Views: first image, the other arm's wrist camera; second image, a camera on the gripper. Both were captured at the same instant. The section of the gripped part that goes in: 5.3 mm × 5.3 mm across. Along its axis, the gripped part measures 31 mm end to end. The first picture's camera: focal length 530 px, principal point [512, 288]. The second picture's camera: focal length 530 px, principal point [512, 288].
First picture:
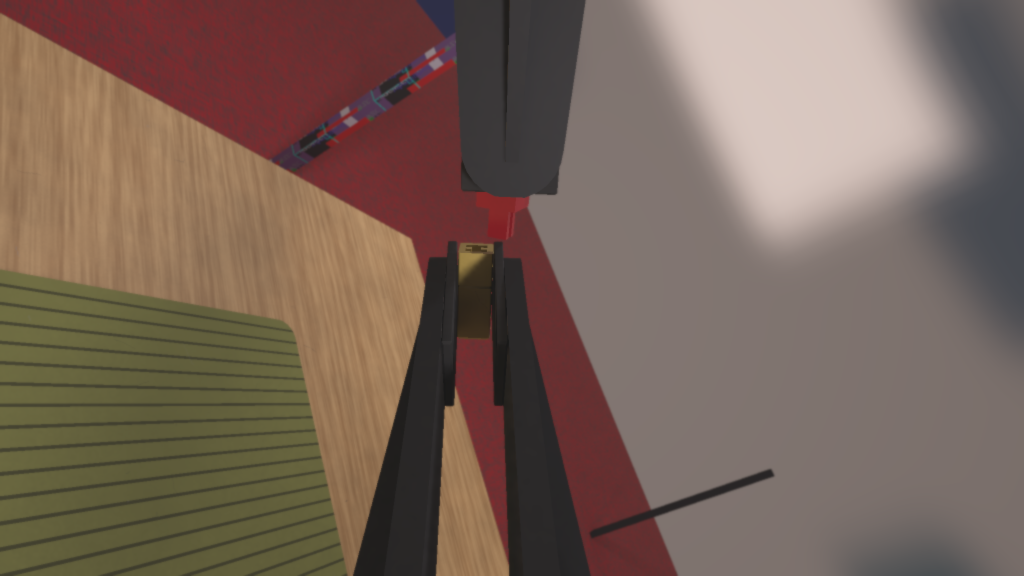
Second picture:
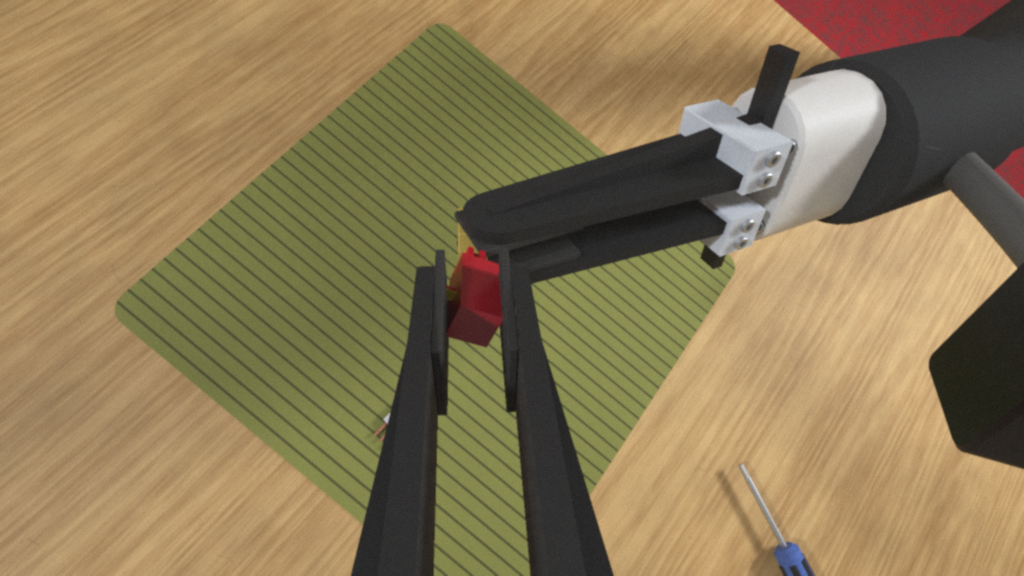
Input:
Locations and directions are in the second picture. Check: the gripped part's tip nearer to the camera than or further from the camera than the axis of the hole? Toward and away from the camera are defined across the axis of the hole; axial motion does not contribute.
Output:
Nearer
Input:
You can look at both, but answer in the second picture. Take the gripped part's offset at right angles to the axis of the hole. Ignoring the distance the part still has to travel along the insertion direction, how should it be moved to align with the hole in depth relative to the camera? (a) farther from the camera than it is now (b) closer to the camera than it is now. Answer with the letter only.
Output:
a
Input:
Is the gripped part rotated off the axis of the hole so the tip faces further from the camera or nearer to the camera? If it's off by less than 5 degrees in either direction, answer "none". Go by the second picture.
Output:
none
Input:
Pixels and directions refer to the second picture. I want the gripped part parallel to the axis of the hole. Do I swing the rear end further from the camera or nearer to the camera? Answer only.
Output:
Further
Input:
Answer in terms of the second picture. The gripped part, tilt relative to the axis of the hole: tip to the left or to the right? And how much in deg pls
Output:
1 degree right
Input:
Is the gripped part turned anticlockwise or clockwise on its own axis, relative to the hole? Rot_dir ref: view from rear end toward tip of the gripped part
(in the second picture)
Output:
Clockwise
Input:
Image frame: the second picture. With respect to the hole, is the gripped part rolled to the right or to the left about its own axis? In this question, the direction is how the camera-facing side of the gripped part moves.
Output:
Right
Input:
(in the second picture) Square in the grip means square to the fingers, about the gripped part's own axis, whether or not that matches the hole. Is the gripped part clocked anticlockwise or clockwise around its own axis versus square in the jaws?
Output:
Clockwise
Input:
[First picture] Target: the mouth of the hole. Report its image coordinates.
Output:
[476, 248]
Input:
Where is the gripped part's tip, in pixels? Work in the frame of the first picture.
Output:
[500, 236]
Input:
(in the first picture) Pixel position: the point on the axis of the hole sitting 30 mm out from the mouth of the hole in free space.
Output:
[479, 132]
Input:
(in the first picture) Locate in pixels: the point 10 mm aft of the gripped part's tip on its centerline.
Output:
[503, 199]
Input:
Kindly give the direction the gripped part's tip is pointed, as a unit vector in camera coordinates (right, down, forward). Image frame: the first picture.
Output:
[-0.09, 0.93, 0.35]
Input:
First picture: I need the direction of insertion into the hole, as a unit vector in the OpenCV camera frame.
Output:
[-0.05, 0.93, 0.36]
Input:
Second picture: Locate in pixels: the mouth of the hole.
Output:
[473, 263]
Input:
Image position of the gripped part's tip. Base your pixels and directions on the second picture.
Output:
[473, 255]
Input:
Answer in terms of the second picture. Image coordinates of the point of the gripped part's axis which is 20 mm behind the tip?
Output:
[473, 299]
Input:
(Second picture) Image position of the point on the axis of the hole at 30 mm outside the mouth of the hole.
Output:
[475, 335]
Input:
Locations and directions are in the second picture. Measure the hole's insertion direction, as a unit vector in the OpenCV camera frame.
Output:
[-0.08, -0.67, 0.74]
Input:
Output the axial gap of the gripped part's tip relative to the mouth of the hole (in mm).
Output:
3.6
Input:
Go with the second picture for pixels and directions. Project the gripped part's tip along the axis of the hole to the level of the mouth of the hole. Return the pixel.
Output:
[473, 247]
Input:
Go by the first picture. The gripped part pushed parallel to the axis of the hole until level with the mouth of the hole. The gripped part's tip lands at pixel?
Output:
[499, 249]
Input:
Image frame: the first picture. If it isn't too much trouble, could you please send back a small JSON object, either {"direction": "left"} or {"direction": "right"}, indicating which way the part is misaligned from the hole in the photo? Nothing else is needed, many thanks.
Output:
{"direction": "right"}
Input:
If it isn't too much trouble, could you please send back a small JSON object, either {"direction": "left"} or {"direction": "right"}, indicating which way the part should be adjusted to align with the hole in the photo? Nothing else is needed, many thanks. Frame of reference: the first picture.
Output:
{"direction": "left"}
